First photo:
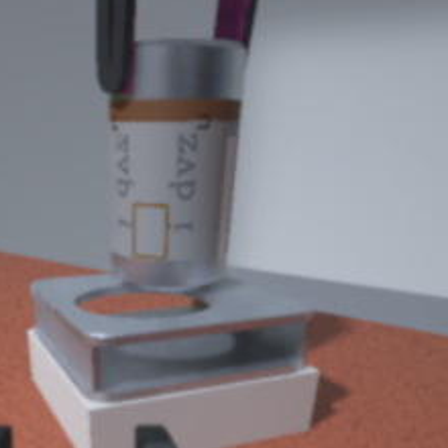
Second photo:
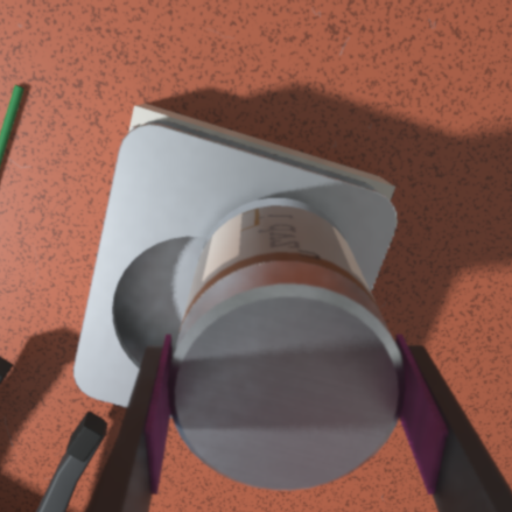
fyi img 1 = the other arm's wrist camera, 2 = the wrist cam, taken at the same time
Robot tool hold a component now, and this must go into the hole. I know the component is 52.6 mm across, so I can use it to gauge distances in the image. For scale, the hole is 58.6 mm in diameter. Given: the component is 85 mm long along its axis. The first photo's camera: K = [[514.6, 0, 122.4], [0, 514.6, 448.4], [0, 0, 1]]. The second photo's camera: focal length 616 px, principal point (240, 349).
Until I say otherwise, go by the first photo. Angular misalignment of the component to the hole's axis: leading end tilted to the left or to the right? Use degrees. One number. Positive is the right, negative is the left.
0

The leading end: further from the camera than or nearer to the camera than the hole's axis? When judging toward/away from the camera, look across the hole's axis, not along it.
further

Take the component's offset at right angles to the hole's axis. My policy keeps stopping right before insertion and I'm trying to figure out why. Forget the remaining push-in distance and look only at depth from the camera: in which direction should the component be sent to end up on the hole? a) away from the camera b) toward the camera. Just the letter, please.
b

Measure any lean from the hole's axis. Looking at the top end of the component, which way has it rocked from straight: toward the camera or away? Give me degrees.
Toward the camera, 3°

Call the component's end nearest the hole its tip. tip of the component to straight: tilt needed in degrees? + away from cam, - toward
-3°

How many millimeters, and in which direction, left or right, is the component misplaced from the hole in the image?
10.4 mm, right
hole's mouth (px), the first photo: (143, 299)
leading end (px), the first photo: (168, 276)
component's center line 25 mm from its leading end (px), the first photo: (170, 218)
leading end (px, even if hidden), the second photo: (274, 273)
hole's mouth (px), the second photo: (194, 317)
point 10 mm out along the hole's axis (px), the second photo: (192, 327)
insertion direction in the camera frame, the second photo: [-0.01, -0.40, 0.92]
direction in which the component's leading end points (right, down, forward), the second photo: [0.02, -0.44, 0.90]
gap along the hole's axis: 3.2 mm
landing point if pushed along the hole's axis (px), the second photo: (274, 271)
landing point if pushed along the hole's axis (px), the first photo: (167, 283)
